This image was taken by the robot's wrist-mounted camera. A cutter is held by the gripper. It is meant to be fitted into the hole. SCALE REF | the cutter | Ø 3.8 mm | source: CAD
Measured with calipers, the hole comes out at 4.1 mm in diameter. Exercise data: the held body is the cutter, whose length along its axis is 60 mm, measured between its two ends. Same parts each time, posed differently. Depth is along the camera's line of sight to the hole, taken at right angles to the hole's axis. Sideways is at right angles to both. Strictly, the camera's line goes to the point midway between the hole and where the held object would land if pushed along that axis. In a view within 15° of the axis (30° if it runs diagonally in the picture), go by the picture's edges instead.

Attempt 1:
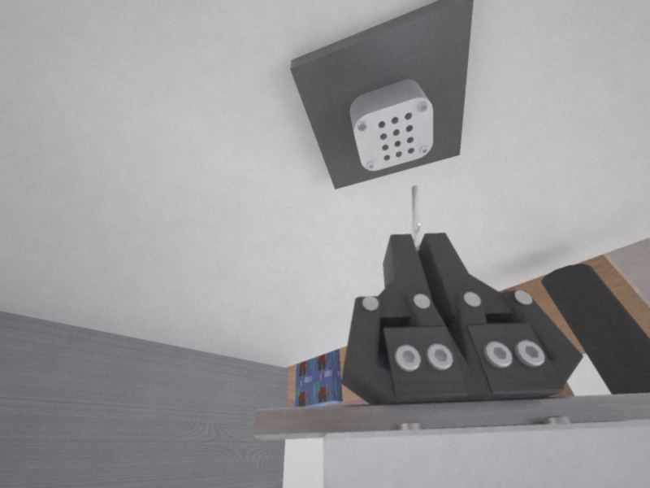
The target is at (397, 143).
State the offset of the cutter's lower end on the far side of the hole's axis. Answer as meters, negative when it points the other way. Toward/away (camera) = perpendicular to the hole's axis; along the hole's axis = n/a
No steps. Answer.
-0.001

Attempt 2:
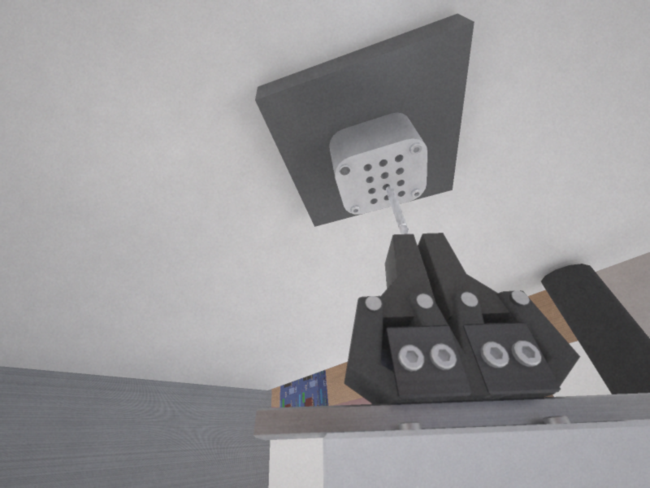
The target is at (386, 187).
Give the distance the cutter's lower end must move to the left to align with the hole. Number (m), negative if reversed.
0.001
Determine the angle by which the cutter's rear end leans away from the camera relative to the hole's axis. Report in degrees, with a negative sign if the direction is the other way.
-2
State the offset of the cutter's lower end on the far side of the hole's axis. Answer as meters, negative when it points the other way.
-0.001

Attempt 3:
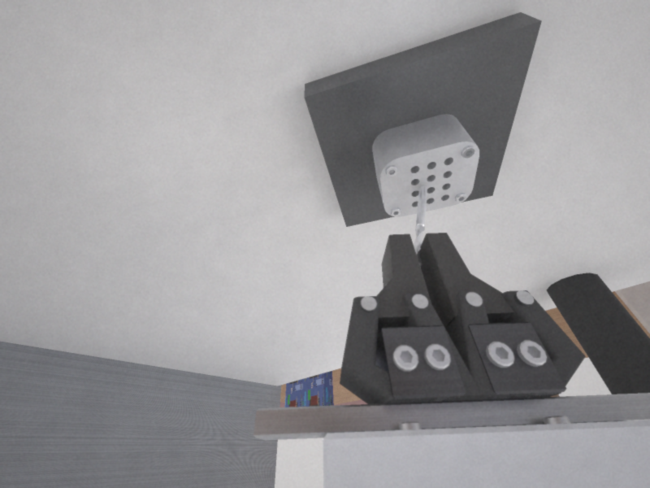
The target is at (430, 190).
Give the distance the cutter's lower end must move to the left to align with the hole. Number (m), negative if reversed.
-0.003
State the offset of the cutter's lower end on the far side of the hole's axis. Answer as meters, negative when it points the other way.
-0.004

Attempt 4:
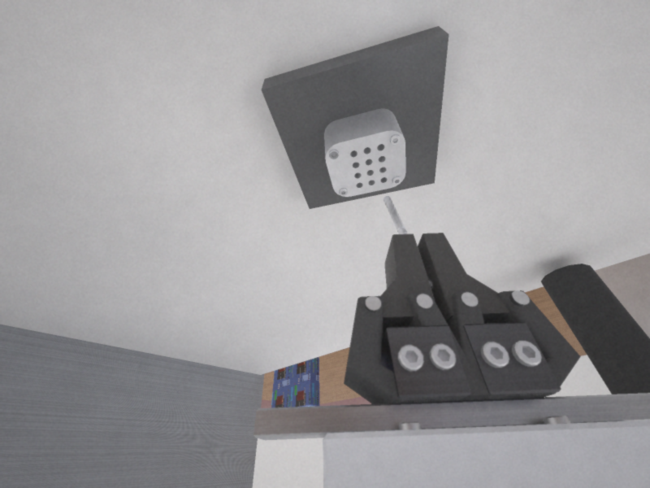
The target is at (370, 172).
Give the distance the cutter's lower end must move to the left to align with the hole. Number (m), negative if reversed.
0.005
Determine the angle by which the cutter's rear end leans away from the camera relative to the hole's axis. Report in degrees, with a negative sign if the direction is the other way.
-9
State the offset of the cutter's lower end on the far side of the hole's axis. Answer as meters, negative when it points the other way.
-0.001
